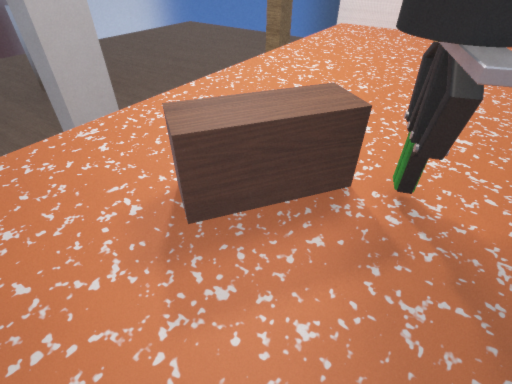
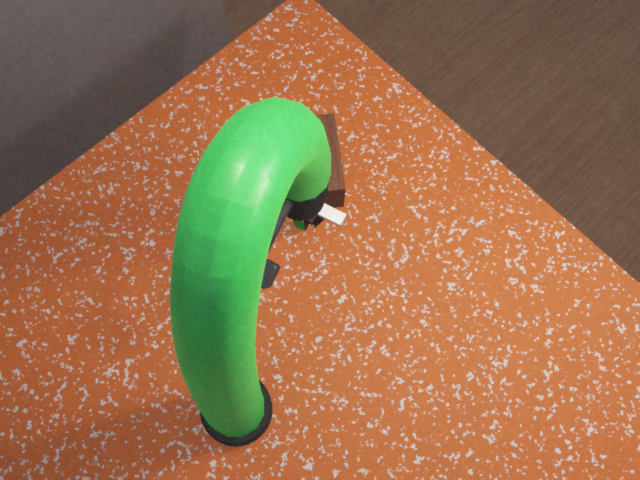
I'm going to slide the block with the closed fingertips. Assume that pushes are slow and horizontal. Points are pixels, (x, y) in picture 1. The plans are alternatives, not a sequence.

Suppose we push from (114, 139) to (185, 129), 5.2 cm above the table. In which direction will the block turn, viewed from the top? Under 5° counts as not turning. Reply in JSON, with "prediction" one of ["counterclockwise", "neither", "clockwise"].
{"prediction": "neither"}

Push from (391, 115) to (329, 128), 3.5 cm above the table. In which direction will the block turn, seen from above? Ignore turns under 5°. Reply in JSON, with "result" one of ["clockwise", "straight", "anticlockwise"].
{"result": "straight"}

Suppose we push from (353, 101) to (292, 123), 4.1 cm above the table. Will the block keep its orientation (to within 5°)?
Yes

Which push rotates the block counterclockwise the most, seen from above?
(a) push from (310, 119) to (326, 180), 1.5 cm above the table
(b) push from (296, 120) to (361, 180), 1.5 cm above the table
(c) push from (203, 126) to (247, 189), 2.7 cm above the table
(c)
